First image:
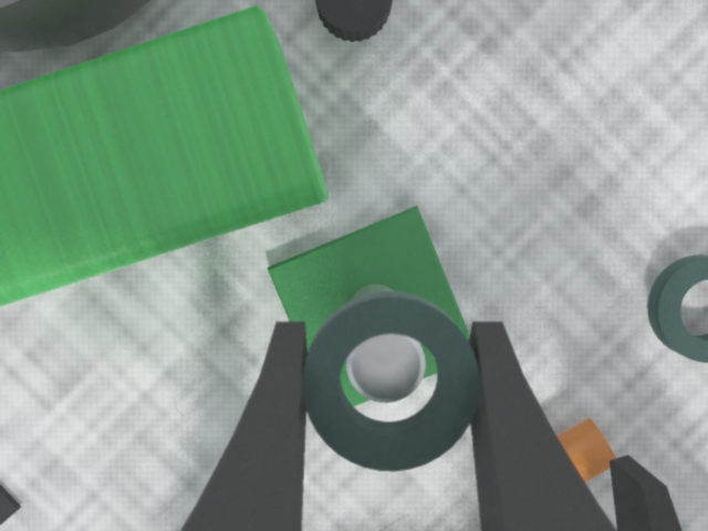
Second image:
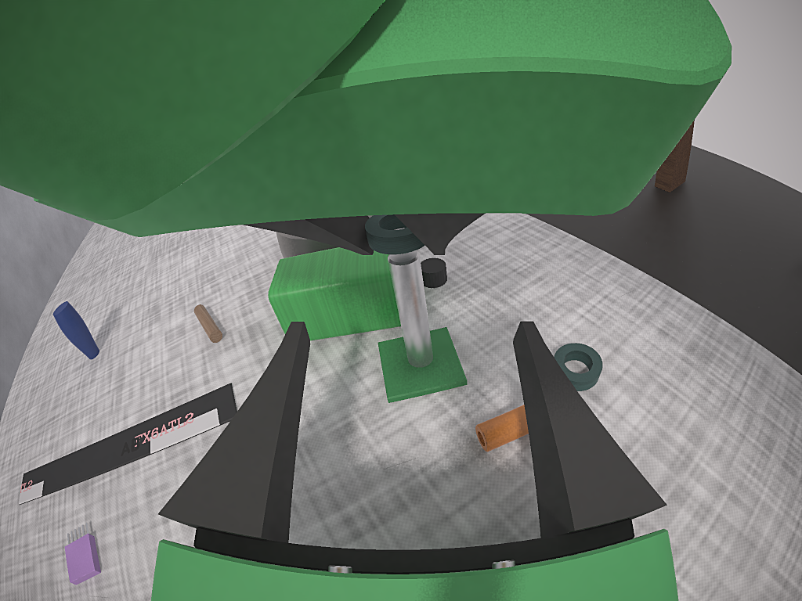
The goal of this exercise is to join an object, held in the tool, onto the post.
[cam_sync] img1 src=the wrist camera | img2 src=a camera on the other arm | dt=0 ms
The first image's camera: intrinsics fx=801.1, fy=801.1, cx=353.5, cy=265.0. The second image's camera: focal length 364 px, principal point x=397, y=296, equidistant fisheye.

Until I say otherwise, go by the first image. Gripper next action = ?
It's lined up and straight, so slide it straight on.
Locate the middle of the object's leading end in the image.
x=388, y=373
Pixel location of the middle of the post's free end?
x=386, y=365
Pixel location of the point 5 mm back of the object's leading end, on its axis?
x=390, y=381
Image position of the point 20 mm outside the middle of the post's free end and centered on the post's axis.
x=392, y=397
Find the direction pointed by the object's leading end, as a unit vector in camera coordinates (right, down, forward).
[0.00, -0.09, 1.00]
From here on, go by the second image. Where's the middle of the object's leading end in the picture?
x=400, y=237
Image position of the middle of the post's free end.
x=403, y=254
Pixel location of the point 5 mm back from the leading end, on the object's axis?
x=398, y=225
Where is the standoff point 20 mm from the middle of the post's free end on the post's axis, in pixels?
x=395, y=207
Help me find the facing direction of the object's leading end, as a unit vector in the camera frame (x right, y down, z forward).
[0.15, 0.77, 0.62]
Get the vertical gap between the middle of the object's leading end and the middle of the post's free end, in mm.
7.5 mm
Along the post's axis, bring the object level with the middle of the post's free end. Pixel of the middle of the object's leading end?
x=403, y=254
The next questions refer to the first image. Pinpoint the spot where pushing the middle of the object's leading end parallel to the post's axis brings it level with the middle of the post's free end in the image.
x=386, y=363
